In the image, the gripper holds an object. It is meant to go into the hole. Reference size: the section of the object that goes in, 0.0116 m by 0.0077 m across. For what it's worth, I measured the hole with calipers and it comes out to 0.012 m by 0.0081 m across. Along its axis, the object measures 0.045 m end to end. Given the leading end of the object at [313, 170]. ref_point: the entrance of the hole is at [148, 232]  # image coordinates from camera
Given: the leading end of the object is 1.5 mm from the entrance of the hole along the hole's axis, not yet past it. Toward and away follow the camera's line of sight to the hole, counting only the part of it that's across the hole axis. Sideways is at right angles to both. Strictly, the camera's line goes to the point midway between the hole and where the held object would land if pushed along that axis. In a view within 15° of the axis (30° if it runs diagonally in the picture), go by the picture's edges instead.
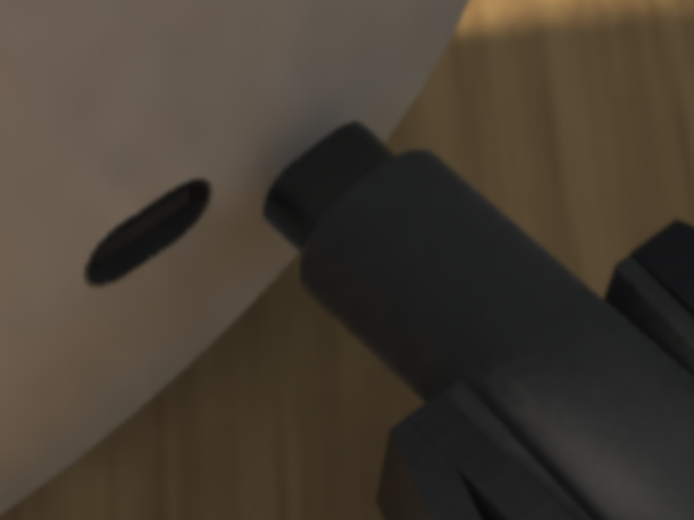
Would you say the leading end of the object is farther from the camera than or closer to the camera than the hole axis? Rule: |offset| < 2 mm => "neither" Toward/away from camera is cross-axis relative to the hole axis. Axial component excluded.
Farther
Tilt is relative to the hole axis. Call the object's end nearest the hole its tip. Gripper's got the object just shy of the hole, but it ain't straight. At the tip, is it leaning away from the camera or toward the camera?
Away
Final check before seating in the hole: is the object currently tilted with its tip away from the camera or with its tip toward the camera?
It is tilted with its tip 2.3° away from the camera.
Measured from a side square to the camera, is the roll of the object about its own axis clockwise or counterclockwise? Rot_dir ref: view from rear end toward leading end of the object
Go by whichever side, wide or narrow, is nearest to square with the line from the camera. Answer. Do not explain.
Clockwise
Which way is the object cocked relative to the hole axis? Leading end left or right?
Left
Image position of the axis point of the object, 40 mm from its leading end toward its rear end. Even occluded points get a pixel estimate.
[676, 497]
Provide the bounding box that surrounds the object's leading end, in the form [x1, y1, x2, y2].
[260, 119, 364, 221]
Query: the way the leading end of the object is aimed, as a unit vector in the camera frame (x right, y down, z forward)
[-0.66, -0.63, 0.41]
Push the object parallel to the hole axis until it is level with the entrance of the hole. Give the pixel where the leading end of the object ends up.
[301, 158]
